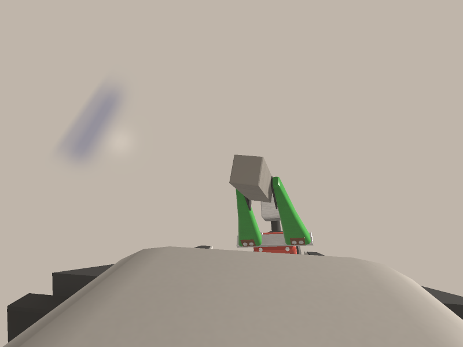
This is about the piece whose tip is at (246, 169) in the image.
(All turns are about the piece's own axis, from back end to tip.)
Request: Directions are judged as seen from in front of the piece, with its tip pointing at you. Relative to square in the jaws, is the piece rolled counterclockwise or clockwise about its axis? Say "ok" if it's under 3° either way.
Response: Clockwise

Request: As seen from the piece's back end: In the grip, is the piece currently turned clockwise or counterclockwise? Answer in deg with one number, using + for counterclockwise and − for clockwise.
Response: +12.0

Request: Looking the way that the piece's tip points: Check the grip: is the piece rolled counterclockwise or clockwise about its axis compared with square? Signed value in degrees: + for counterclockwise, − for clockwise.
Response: +12.0

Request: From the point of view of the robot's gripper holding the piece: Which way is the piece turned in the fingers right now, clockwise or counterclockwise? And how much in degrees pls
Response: Counterclockwise, 12.0°
